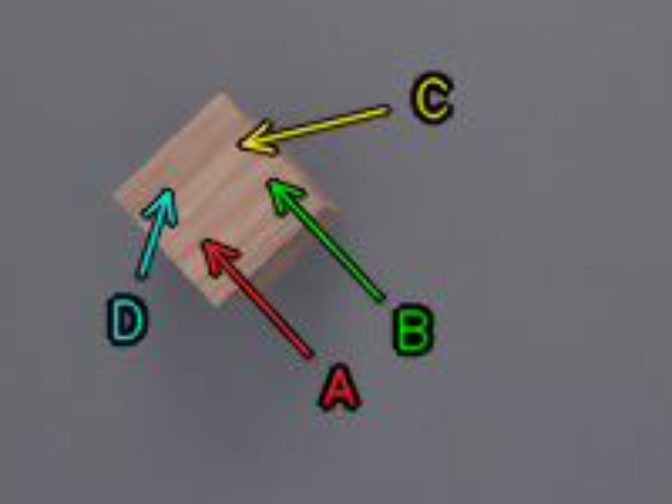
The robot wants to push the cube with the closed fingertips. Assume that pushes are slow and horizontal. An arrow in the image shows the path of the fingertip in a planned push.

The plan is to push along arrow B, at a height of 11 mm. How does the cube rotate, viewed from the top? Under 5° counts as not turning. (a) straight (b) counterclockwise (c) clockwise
b
